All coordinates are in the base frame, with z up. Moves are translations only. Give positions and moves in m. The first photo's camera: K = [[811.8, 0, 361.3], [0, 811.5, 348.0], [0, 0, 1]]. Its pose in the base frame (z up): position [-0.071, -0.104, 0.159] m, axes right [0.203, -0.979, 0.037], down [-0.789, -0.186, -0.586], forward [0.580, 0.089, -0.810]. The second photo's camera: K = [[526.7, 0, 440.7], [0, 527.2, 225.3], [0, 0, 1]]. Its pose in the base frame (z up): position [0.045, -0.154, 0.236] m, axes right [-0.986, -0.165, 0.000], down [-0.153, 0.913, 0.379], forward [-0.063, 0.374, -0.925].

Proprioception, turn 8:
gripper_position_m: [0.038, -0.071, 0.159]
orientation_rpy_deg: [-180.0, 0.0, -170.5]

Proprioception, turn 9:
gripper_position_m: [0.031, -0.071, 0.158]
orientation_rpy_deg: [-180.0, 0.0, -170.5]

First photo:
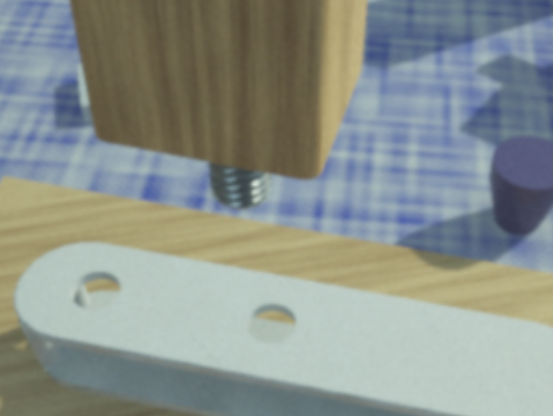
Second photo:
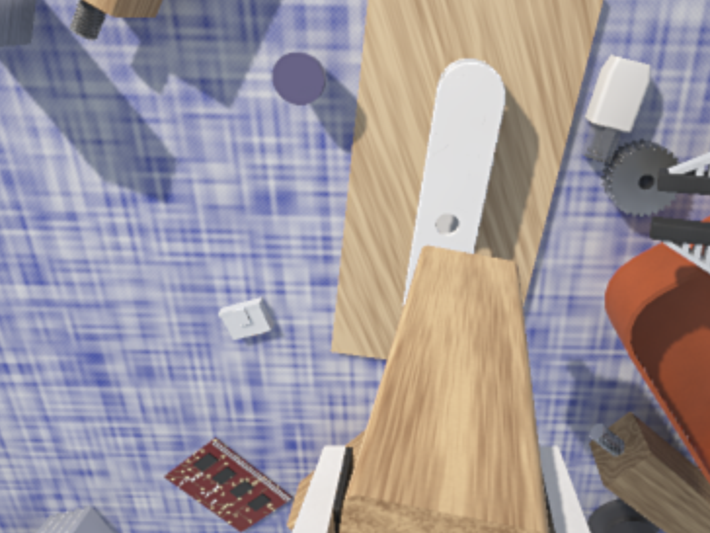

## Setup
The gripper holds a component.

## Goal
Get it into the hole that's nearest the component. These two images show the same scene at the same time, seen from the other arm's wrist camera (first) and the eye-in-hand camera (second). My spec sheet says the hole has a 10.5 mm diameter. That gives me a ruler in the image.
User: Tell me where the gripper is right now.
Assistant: [0.031, -0.071, 0.158]
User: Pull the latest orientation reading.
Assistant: [-180.0, 0.0, -170.5]
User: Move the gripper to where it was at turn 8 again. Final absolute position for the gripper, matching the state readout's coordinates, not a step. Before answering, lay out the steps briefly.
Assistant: Now at [0.031, -0.071, 0.158]
Move by [0.007, 0.000, 0.001]
x: 0.031 + 0.007 = 0.038
y: -0.071 + 0.000 = -0.071
z: 0.158 + 0.001 = 0.159
Final answer: [0.038, -0.071, 0.159]
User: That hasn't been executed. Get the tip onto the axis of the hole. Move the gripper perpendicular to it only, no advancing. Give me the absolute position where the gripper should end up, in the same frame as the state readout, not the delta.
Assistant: [0.037, -0.072, 0.158]
